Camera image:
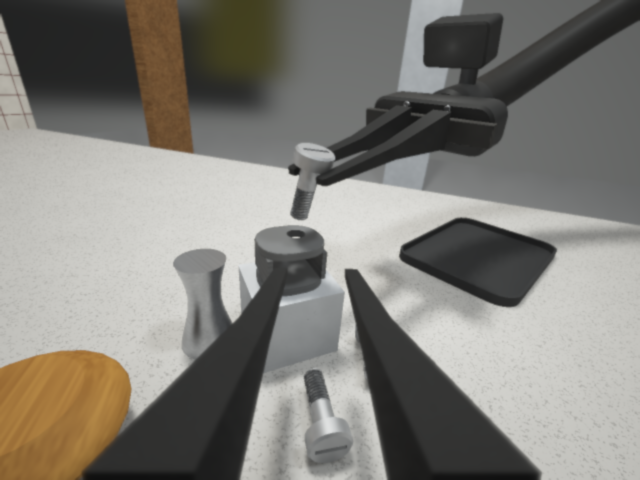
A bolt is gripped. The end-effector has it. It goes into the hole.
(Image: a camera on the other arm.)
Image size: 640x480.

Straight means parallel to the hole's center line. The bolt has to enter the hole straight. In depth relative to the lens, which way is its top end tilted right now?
Toward the lens

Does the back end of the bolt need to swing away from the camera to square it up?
Yes
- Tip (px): (298, 215)
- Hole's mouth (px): (296, 233)
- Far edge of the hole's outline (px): (296, 229)
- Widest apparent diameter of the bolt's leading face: 18 px
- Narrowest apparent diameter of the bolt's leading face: 9 px
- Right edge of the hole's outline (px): (305, 234)
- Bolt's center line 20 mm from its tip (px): (306, 187)
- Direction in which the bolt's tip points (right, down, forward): [-0.26, 0.79, 0.55]
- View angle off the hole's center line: 65°
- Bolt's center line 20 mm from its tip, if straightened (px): (299, 184)
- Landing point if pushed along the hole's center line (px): (298, 233)
